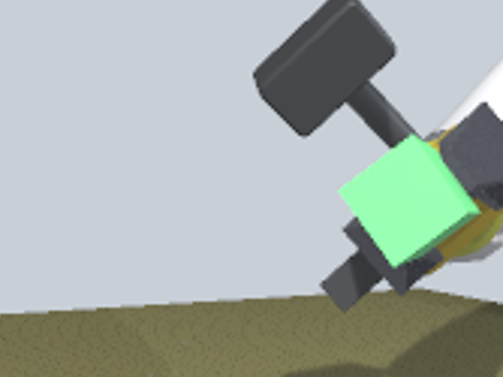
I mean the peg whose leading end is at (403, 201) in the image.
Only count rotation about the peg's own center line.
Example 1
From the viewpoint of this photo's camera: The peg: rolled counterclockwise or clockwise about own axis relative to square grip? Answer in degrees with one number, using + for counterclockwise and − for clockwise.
-5.1
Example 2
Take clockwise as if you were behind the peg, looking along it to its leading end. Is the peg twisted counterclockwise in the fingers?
Yes
